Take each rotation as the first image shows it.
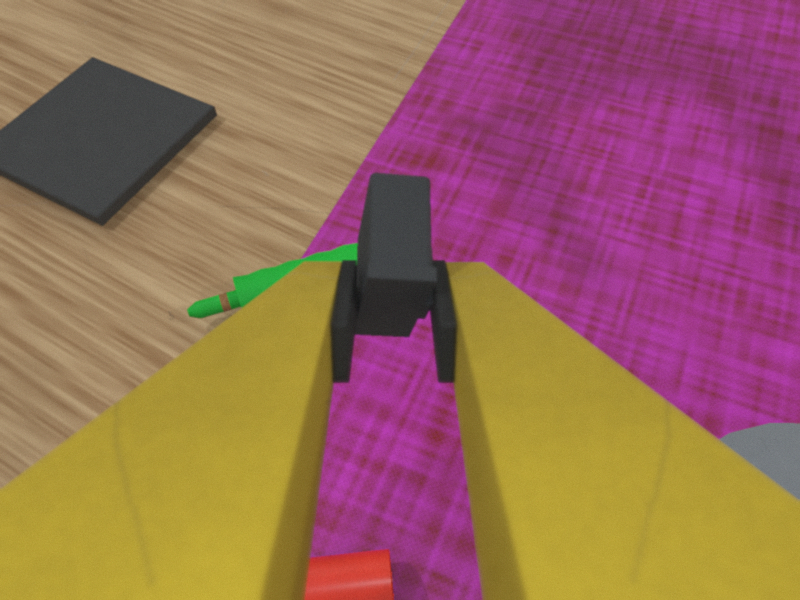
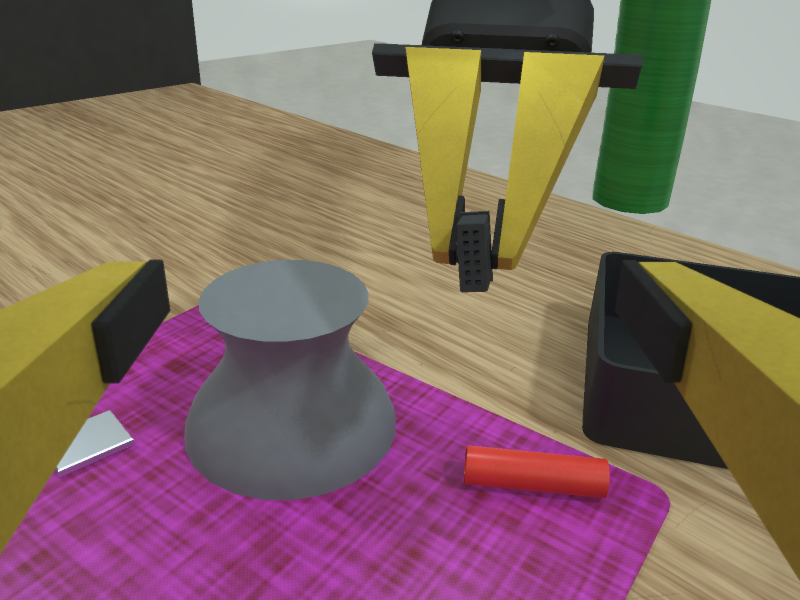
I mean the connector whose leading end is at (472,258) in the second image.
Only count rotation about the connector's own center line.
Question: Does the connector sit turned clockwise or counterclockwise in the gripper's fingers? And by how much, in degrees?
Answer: 8 deg clockwise
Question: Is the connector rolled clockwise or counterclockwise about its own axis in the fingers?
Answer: Clockwise
